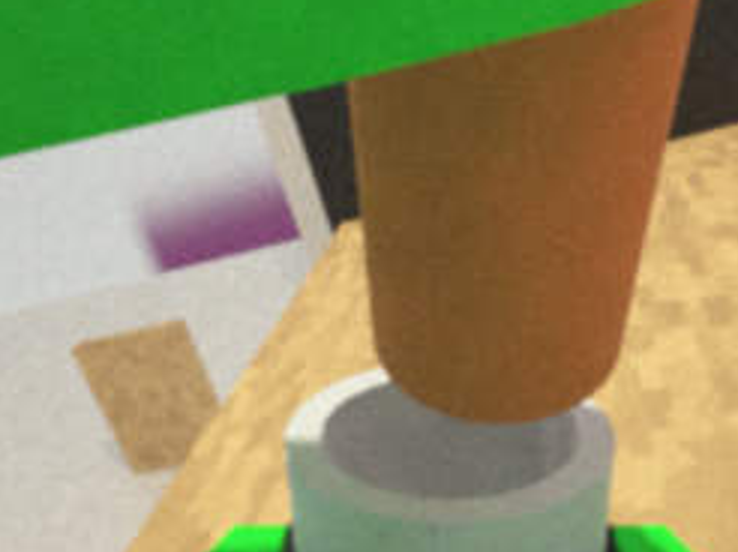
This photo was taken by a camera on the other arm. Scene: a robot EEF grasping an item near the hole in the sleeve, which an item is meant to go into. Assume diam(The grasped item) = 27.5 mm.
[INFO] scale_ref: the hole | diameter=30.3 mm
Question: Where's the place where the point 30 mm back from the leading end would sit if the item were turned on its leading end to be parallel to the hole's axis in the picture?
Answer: x=504, y=37
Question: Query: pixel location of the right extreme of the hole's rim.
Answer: x=578, y=429
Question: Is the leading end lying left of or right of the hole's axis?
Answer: Right
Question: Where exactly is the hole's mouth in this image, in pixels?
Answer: x=450, y=428
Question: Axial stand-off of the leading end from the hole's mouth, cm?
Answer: 1.2 cm
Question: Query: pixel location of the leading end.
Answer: x=496, y=332
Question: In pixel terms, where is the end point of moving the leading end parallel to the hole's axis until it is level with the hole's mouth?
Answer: x=493, y=427
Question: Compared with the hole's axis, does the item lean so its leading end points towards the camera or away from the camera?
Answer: Away
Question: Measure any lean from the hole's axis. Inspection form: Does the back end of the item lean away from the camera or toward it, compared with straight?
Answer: The back end leans 22° toward the camera.
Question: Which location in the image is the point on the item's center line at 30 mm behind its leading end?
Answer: x=511, y=75
